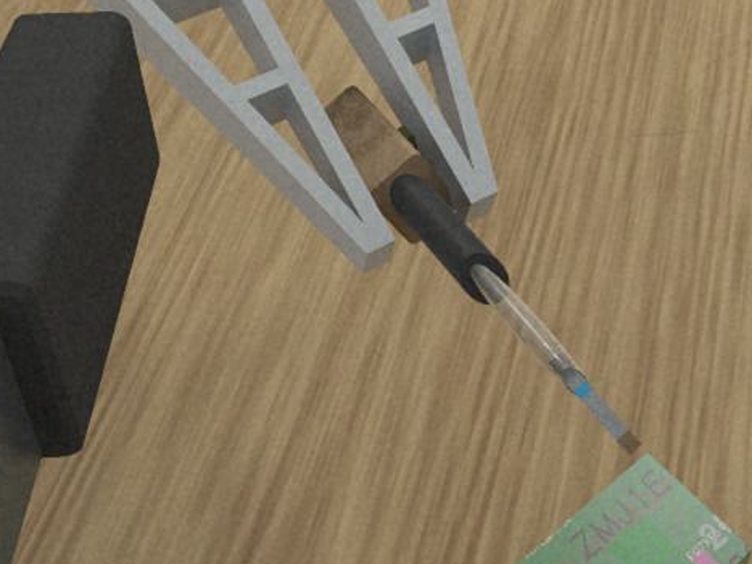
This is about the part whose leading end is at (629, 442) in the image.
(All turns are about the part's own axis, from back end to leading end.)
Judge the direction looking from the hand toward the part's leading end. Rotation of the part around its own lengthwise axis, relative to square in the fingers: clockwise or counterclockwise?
clockwise
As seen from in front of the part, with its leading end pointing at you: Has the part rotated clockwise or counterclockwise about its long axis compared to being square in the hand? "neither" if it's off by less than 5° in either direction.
counterclockwise
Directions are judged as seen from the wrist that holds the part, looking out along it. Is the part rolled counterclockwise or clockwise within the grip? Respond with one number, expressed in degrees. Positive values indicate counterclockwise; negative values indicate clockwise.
-23
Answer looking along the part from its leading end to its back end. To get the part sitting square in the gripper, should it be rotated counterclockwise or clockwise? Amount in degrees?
clockwise, 23°
